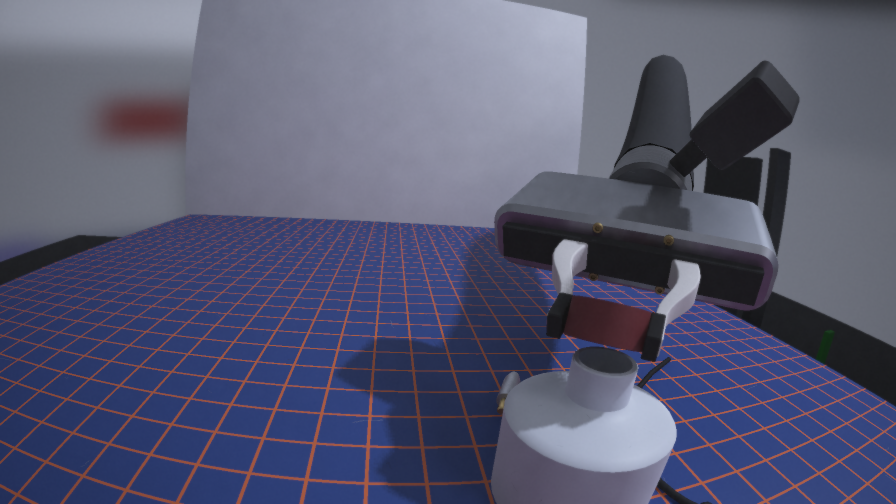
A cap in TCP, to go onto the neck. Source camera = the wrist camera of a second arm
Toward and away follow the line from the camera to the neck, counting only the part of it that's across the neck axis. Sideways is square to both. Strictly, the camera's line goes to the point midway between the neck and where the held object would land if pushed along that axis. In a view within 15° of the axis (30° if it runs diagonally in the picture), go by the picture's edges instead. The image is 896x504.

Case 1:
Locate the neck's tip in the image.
(605, 360)
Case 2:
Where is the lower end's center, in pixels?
(602, 343)
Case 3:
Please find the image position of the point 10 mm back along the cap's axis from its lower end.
(609, 317)
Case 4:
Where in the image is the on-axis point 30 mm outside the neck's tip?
(621, 284)
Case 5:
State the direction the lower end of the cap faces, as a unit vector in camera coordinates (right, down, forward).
[-0.25, 0.97, -0.09]
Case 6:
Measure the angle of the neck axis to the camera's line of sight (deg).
66
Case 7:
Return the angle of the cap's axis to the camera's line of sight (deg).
88
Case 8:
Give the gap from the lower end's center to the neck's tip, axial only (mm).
6.5
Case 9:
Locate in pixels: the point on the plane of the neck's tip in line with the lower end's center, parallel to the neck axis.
(599, 358)
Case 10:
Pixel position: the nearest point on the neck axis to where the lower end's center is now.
(609, 344)
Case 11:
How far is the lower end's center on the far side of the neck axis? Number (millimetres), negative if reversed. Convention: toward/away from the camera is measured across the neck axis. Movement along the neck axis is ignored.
0.4
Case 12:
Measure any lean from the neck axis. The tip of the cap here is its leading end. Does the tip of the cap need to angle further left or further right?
Further right
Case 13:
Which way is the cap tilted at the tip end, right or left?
Left
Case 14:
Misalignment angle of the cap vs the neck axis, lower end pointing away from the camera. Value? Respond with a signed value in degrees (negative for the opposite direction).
-20
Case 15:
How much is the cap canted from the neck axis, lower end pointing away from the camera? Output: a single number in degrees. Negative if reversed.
-20
